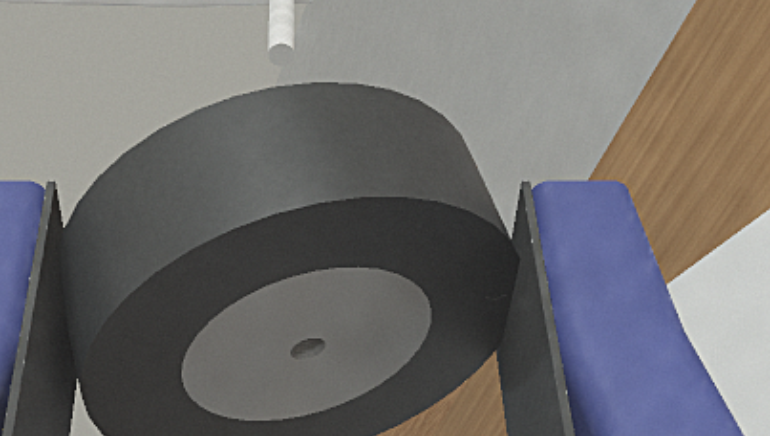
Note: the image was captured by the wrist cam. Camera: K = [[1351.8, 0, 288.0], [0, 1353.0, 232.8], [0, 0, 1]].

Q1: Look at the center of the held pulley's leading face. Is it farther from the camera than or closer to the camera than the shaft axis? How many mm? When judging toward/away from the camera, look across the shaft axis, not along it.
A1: Farther, 1 mm

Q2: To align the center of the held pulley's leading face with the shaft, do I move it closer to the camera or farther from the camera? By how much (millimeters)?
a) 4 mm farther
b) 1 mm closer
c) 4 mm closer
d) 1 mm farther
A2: b

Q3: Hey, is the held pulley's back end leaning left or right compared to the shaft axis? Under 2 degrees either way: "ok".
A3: Right

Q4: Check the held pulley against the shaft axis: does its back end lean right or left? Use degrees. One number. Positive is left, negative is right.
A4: -15.5

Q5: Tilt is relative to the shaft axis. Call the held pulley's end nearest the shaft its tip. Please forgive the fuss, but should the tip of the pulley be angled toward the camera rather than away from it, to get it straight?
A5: No

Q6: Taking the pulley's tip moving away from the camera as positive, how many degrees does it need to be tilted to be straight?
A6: 12.6°

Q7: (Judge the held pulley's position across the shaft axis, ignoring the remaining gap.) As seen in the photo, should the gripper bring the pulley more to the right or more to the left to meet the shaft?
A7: It should bring it more to the right.

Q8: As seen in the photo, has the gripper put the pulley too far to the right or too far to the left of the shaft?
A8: It has put it too far to the left.

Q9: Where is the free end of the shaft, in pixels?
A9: (281, 54)

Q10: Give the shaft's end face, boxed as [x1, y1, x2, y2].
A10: [268, 43, 294, 66]

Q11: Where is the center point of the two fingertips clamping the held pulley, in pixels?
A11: (288, 264)

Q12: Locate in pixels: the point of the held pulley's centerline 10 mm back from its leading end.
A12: (295, 311)

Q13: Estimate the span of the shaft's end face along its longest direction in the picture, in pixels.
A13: 27 px

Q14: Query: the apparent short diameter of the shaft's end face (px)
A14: 23 px

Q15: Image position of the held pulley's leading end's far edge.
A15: (257, 352)

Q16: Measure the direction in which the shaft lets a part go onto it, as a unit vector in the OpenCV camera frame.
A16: [0.00, -0.63, 0.78]

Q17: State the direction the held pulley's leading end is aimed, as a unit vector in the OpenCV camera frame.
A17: [-0.26, -0.76, 0.59]

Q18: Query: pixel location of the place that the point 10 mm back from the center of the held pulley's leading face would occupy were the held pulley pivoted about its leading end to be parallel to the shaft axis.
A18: (268, 298)

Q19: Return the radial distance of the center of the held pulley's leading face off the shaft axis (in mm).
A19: 2 mm
